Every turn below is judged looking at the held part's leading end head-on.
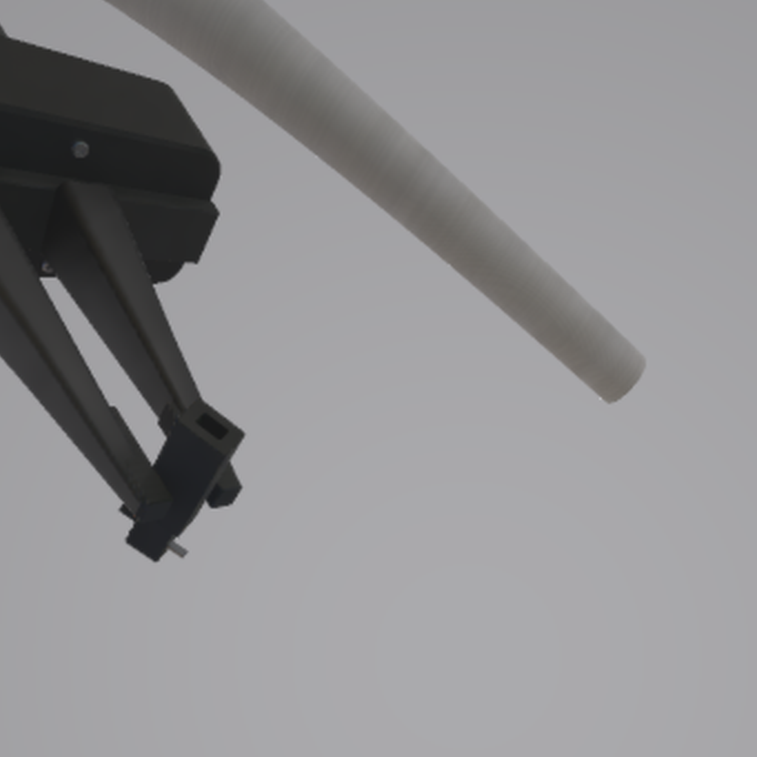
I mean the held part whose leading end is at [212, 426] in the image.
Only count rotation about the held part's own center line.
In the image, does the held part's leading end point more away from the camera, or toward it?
Toward

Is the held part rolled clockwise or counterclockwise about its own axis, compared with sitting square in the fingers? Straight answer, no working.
Counterclockwise
